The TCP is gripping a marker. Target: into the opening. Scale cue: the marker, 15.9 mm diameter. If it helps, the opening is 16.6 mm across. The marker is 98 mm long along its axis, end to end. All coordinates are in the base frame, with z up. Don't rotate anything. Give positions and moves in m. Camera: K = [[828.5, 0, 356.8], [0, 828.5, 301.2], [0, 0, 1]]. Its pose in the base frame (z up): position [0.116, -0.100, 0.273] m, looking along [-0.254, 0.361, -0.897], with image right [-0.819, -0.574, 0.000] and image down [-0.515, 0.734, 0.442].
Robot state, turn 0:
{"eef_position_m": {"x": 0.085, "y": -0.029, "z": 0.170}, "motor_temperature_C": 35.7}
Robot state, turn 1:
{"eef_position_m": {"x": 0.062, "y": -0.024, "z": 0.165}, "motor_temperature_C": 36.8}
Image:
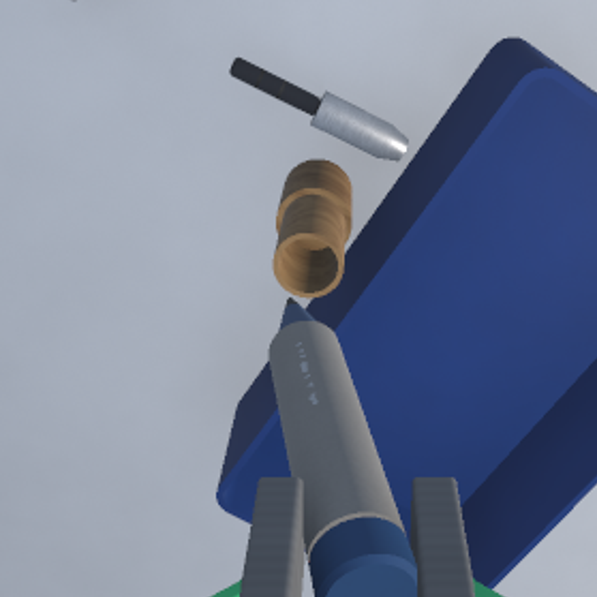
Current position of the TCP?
{"x": 0.062, "y": -0.024, "z": 0.165}
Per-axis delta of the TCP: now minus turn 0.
{"x": -0.023, "y": 0.005, "z": -0.005}
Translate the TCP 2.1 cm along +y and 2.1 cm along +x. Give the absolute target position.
{"x": 0.083, "y": -0.003, "z": 0.165}
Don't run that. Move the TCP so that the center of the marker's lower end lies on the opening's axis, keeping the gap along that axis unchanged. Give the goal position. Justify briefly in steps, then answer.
Now at {"x": 0.062, "y": -0.024, "z": 0.165}
Move by {"x": -0.003, "y": -0.001, "z": 0.000}
x: 0.062 - 0.003 = 0.059
y: -0.024 - 0.001 = -0.025
z: 0.165 + 0.000 = 0.165
=> {"x": 0.059, "y": -0.025, "z": 0.165}
